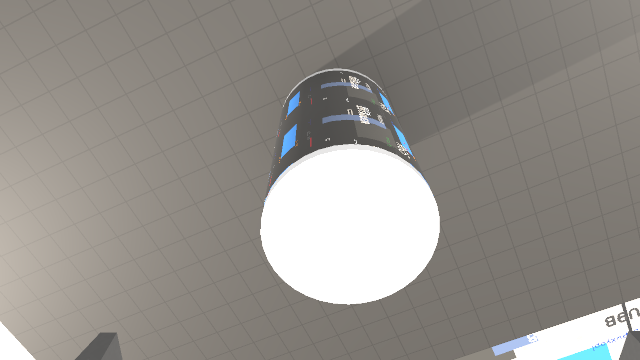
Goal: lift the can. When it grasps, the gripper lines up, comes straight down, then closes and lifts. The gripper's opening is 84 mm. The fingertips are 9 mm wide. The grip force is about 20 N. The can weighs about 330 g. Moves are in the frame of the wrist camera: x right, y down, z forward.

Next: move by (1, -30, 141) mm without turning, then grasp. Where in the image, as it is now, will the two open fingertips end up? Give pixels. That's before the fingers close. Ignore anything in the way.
(246, 177) and (435, 177)

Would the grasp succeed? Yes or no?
Yes

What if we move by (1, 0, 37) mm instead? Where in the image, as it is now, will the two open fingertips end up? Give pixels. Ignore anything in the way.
(187, 300) and (536, 299)
